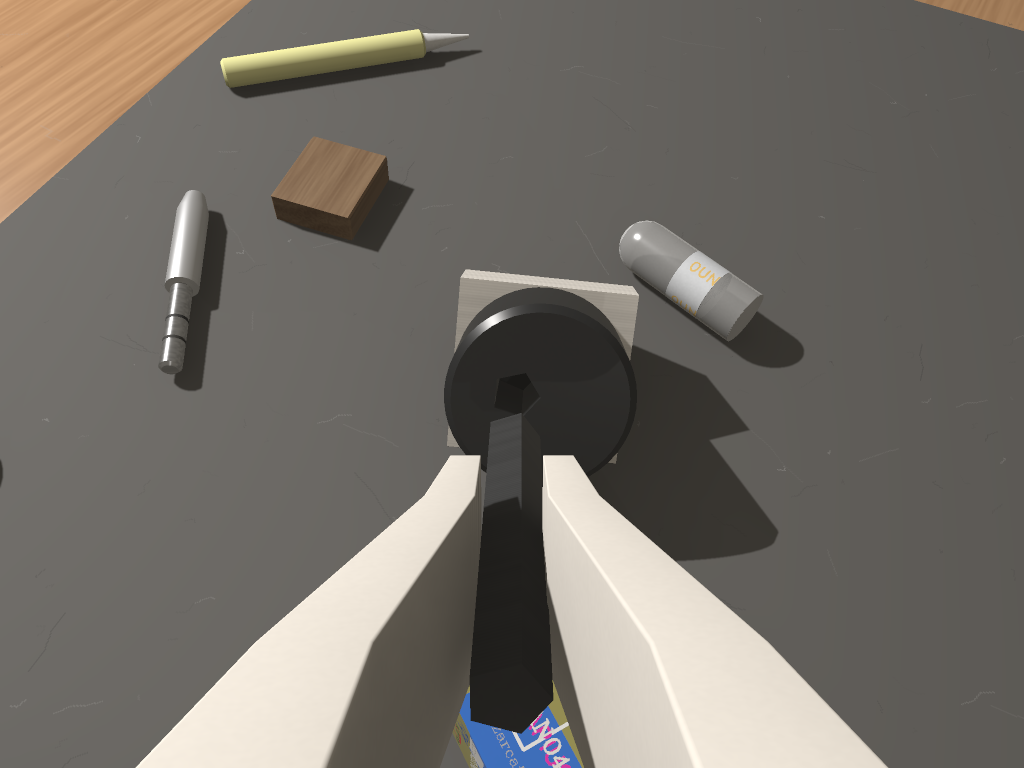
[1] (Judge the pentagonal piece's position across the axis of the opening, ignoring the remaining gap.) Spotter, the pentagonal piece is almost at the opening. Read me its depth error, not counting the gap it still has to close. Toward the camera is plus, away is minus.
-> +4.3 mm
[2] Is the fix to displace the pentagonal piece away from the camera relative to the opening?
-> Yes
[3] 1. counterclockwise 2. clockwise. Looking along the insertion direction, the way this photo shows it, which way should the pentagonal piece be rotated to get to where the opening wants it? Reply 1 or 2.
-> 2
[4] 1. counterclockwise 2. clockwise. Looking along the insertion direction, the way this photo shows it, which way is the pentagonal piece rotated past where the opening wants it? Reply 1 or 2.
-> 1
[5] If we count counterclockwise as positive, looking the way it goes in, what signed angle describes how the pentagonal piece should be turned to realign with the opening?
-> -5°
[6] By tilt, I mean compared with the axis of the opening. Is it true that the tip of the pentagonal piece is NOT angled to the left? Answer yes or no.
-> no
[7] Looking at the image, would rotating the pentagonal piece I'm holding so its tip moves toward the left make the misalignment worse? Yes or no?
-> Yes
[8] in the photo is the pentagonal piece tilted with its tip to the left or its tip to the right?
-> left
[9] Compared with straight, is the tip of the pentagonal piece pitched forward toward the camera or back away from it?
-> The tip is pitched forward toward the camera.
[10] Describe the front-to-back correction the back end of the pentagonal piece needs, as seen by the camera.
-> Leaning toward the camera
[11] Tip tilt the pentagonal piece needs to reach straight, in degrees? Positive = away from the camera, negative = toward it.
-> +6°
